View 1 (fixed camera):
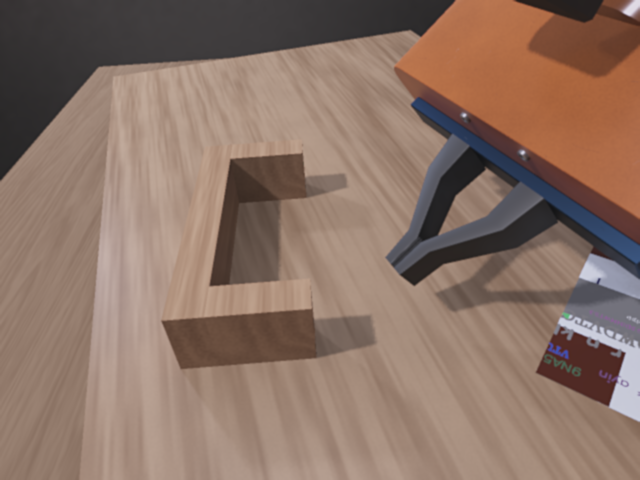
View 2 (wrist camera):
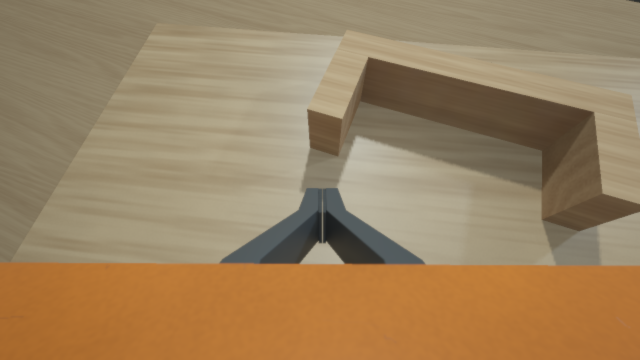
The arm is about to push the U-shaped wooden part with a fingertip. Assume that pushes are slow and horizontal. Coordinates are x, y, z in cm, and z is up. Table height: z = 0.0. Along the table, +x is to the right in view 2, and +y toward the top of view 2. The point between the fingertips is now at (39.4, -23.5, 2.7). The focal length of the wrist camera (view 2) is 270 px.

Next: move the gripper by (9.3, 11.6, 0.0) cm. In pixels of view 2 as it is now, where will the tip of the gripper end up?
(479, 19)

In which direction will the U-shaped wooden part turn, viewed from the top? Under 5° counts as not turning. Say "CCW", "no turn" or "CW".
CW
